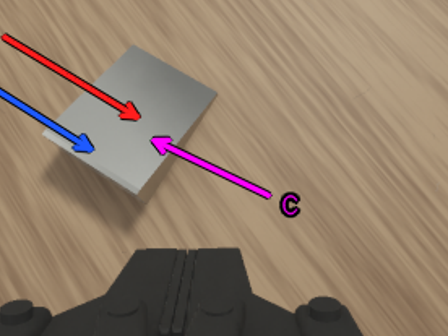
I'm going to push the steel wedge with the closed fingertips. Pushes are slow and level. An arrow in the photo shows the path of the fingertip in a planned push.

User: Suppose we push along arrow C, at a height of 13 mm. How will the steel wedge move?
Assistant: It slides along with almost no turn.
